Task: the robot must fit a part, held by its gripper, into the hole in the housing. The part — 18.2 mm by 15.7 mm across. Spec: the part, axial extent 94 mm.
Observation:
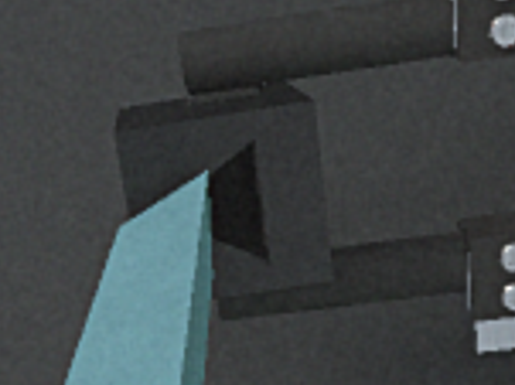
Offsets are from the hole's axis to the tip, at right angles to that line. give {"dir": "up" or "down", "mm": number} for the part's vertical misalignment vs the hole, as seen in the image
{"dir": "down", "mm": 1.5}

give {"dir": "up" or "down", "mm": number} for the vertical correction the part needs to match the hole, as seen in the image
{"dir": "up", "mm": 1.5}

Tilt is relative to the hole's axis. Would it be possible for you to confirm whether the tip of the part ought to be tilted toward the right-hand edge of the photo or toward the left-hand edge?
It ought to be tilted toward the left-hand edge.

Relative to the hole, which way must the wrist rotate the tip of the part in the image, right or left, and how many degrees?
Left, 5 degrees

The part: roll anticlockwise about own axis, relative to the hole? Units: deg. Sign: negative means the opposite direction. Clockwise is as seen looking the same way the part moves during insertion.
-6

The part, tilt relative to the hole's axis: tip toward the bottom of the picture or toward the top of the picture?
up

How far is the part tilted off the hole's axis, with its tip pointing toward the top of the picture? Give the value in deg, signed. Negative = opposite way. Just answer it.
5

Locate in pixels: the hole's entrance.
(227, 208)

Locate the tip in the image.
(179, 225)

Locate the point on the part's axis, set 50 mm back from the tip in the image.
(160, 329)

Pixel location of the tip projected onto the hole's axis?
(229, 216)

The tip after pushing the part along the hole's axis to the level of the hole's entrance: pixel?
(178, 217)

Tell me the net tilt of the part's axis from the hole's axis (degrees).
7°
